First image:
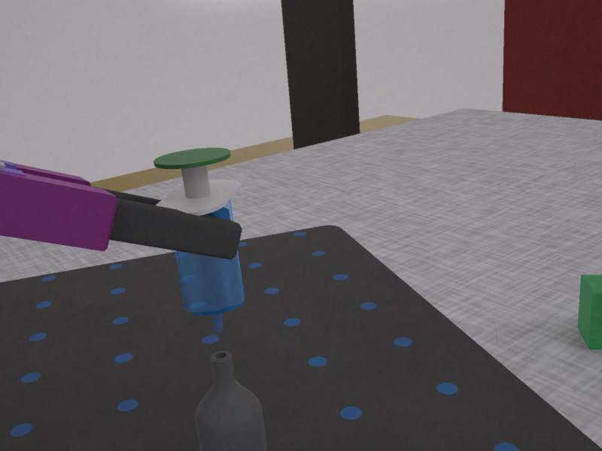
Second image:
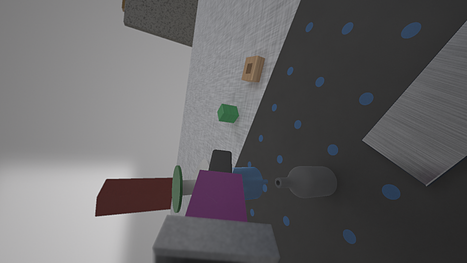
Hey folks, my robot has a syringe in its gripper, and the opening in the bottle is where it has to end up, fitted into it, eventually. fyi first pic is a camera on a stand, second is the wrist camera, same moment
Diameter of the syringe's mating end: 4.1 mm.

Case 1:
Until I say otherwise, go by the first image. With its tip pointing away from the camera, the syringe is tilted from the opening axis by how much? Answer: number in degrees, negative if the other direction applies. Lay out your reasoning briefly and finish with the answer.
Tip at (219, 330)
50 mm back along its center line: (200, 211)
If it were straight, that would be at (203, 212)
The difference has a component of 0.9 px away from the camera
At about 0.76 px/mm, that's 0.9 / 0.76 = 1.2 mm
Its back end leans asin(1.2 / 50) = 1° that way, so its tip points toward the camera
Final answer: -1
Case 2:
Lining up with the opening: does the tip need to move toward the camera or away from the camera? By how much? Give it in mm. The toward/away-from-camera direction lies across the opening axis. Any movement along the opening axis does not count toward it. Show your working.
The first image: tip at (219, 330), opening at (220, 355)
The second image: tip at (266, 181), opening at (277, 182)
Let g be the gap along the axis, d the offset away from the first image's camera, and s the offset to the right in the first image
s ≈ 0.7 mm
In the first image it looks 10.0 mm out along the axis: 0.87 g + 0.49 d = 10.0
In the second image it looks -1.5 mm across the axis (down is positive): 0.61 d - 0.8 s = -1.5
Solving: g = 12.4 mm, d = -1.5 mm
Final answer: 1.5 mm away
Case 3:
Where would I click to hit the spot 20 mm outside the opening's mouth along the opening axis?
(214, 311)
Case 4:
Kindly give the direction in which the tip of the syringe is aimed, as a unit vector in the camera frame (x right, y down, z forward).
[0.10, 0.95, 0.30]
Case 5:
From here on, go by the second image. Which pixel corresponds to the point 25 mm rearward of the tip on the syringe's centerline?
(240, 183)
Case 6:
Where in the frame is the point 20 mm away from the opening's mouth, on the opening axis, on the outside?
(258, 183)
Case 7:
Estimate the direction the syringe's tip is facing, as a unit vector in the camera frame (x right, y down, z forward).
[0.89, 0.07, 0.46]
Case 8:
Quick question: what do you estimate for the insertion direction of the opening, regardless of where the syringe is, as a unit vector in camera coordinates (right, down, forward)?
[0.89, 0.10, 0.45]
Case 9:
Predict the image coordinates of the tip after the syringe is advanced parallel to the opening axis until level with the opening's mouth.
(278, 181)
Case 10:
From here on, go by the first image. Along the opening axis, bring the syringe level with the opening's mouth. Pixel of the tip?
(222, 357)
